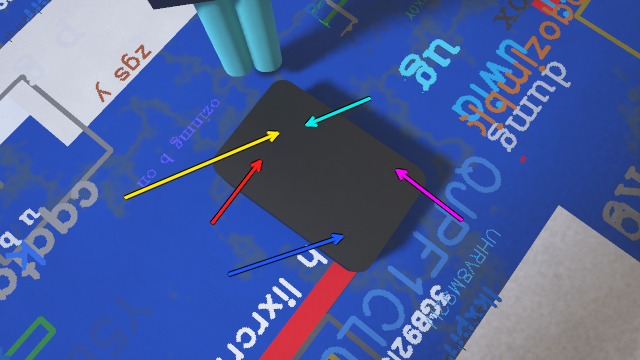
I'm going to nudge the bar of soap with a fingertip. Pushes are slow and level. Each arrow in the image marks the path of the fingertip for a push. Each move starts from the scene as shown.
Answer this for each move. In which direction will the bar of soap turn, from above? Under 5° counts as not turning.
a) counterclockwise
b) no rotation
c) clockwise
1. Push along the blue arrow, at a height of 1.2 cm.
a
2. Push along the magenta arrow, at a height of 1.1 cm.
a
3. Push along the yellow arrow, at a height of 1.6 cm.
c
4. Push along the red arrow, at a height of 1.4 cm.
c
